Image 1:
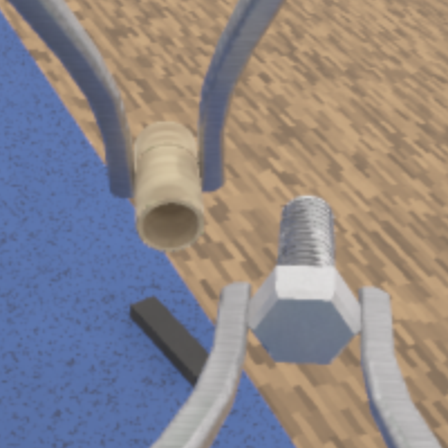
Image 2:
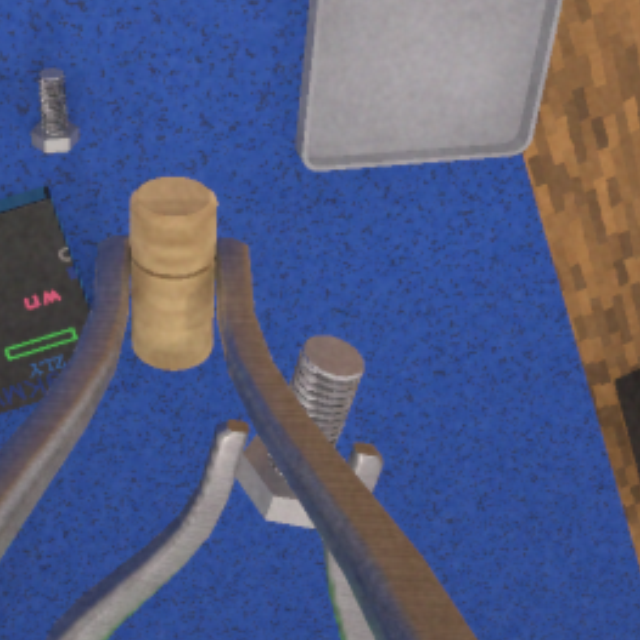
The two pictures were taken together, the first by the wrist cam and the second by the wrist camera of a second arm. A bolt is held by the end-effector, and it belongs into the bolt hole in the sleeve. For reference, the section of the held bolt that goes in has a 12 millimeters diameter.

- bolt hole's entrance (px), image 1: [170, 225]
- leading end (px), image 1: [307, 216]
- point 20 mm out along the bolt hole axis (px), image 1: [175, 287]
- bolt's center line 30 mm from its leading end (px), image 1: [304, 311]
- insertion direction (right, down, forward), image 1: [-0.14, -0.54, 0.83]
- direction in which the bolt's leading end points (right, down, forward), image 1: [0.05, -0.54, 0.84]
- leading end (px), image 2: [333, 355]
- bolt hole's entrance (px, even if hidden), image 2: [172, 343]
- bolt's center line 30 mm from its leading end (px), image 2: [293, 470]
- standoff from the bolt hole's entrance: 1.2 mm
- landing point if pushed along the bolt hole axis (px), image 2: [334, 350]
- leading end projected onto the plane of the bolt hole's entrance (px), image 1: [306, 213]

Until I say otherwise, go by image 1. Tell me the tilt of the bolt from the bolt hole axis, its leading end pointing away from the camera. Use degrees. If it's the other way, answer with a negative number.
1

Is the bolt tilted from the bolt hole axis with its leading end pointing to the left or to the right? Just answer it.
right

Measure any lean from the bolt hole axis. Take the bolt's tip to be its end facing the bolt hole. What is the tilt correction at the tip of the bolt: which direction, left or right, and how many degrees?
Left, 11°

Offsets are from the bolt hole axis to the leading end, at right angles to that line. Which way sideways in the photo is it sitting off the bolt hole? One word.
right

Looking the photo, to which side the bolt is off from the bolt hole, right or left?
Right
